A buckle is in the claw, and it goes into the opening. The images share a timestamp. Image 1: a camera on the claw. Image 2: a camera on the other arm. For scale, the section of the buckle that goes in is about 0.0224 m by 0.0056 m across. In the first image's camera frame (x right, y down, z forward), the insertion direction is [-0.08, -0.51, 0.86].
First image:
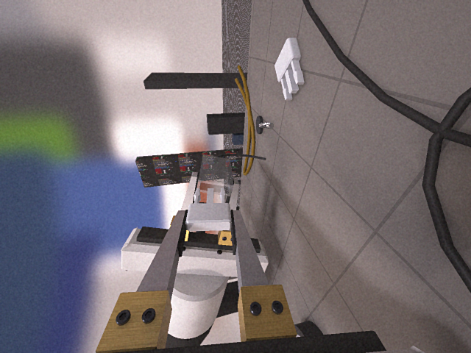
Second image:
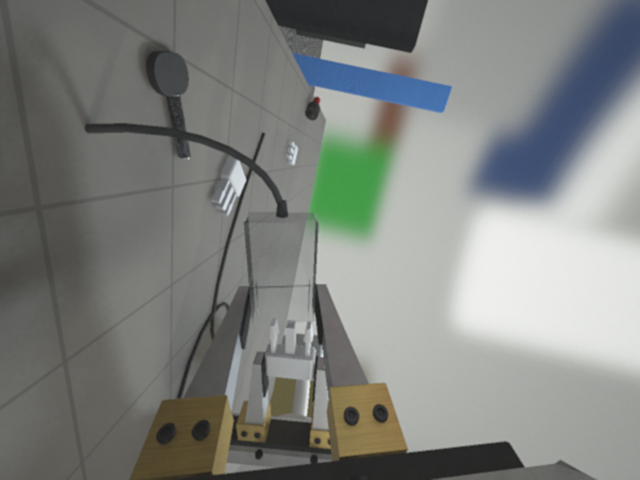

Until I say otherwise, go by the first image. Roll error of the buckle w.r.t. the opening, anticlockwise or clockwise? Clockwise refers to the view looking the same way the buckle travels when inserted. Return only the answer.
Anticlockwise

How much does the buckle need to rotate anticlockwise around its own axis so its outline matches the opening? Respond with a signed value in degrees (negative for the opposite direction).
-11
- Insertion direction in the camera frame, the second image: [0.05, -0.91, -0.41]
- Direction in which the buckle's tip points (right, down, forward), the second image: [0.06, -0.91, -0.41]
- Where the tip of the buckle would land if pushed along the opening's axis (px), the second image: (291, 311)

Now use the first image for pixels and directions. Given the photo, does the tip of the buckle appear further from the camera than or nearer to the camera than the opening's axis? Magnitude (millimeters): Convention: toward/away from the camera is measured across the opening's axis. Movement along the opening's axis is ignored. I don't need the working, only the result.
3 mm nearer

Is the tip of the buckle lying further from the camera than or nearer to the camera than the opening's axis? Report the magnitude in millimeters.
3 mm nearer
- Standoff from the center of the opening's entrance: 8 mm
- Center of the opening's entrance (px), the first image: (214, 188)
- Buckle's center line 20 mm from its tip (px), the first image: (209, 208)
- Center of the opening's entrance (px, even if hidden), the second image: (283, 314)

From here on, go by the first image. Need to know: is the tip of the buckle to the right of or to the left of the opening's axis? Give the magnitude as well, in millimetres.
3 mm left

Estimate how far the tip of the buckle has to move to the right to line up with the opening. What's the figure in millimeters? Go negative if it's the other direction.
3

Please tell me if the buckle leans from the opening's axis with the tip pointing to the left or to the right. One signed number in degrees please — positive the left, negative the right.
1
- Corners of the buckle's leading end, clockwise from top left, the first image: (196, 188), (224, 188), (224, 194), (197, 194)
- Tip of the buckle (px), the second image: (291, 323)
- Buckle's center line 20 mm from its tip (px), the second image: (290, 352)
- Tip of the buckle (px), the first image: (210, 191)
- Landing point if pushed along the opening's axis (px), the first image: (211, 185)
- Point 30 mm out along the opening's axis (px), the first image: (214, 214)
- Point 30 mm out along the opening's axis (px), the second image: (284, 359)
